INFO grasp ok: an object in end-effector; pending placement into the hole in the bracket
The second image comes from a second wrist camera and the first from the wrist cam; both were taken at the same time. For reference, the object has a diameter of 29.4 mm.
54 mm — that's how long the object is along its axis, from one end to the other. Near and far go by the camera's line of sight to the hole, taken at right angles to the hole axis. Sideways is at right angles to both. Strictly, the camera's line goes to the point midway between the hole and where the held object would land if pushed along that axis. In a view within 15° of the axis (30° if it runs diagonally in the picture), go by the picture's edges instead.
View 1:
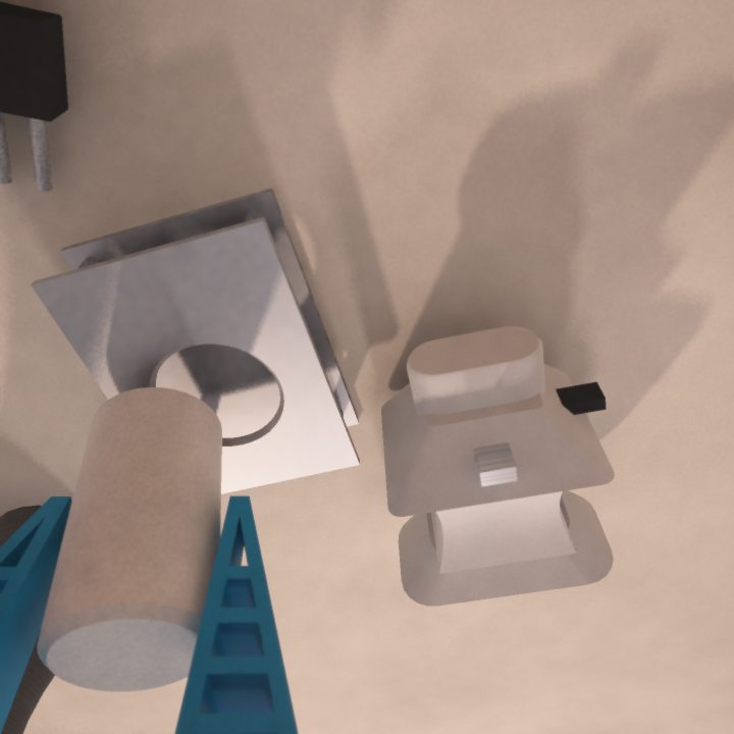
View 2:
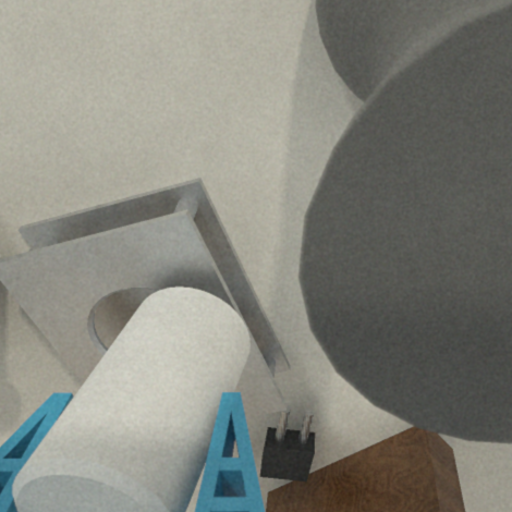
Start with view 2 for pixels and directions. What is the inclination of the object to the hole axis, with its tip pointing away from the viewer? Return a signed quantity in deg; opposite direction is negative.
+1
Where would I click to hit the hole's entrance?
[149, 334]
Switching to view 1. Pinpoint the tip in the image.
[158, 428]
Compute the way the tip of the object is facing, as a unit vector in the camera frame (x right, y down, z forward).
[-0.16, -0.65, 0.75]
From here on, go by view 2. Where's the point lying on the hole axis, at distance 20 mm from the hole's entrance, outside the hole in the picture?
[128, 392]
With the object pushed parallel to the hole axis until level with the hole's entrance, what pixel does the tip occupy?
[198, 319]
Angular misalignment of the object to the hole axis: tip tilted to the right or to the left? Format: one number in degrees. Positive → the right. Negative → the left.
+9
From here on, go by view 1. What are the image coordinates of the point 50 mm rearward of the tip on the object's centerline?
[133, 632]
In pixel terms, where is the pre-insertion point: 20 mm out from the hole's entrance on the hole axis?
[201, 457]
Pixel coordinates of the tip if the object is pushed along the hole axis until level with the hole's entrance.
[163, 415]
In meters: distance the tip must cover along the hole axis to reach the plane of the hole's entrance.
0.0048 m
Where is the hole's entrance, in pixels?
[217, 398]
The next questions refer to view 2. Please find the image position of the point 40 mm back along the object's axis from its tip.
[125, 457]
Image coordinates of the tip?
[195, 331]
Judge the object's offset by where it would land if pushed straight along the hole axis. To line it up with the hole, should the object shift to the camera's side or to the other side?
the other side
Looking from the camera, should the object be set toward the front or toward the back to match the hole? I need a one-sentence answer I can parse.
It should be set toward the back.
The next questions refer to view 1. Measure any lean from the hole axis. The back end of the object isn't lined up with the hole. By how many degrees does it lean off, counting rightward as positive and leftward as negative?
+9°
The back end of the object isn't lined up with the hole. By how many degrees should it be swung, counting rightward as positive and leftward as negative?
-9°
